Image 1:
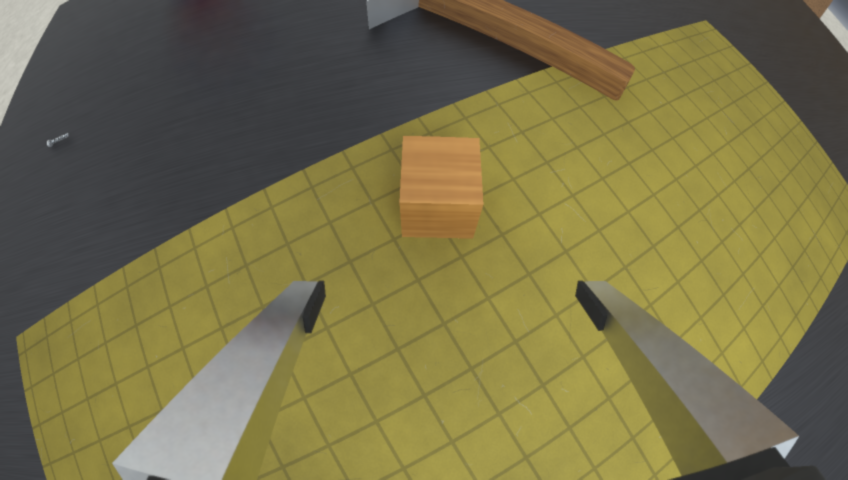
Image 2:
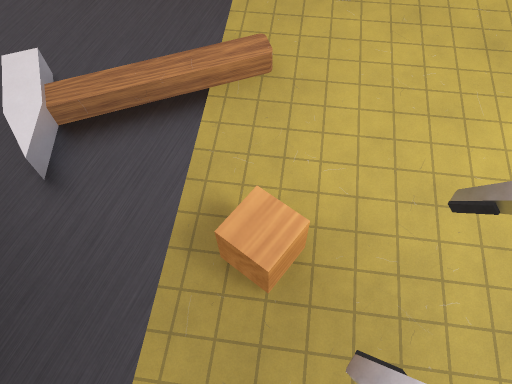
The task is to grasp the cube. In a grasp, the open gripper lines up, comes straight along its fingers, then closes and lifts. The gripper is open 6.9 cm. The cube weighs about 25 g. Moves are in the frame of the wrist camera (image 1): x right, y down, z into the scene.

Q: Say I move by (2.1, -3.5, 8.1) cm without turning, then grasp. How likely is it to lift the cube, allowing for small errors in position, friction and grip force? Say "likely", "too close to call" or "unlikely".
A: unlikely
